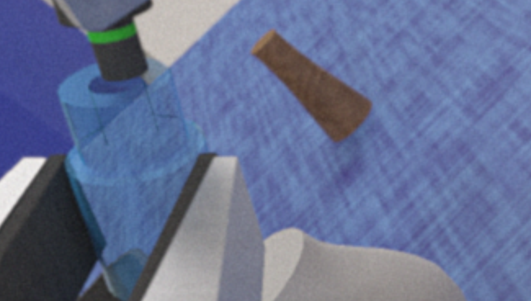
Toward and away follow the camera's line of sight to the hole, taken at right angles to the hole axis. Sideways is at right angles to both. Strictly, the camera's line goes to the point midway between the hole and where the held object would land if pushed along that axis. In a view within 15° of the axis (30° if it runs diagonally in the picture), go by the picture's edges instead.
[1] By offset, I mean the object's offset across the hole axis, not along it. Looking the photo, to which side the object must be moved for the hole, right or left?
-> Left

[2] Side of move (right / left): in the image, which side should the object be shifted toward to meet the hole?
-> Left

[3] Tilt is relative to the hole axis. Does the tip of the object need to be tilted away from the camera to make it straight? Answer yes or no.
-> yes

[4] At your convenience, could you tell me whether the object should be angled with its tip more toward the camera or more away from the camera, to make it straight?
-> Away

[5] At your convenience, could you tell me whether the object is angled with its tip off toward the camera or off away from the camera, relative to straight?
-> Toward
